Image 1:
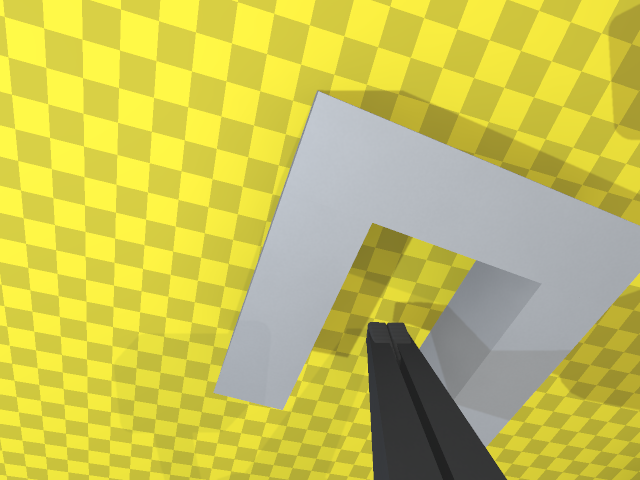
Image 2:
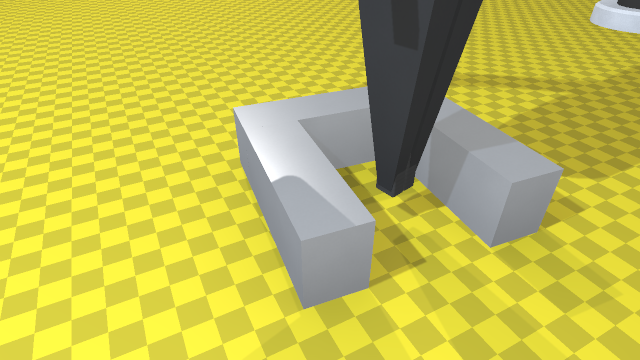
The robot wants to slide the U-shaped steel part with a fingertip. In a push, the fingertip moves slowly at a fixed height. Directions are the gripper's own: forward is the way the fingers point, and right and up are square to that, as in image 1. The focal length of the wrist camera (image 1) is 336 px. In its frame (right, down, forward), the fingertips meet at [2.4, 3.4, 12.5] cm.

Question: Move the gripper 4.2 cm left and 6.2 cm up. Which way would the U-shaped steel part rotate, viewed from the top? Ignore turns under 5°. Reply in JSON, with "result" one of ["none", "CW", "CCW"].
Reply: {"result": "CW"}

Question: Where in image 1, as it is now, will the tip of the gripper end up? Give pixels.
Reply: [263, 160]

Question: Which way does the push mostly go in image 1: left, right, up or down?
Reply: up

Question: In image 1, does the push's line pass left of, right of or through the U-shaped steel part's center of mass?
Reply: Left of it

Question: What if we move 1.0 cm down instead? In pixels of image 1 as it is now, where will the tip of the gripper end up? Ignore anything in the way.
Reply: [381, 354]

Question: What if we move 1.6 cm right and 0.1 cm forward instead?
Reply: [426, 331]

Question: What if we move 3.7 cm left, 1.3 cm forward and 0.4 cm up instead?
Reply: [287, 301]
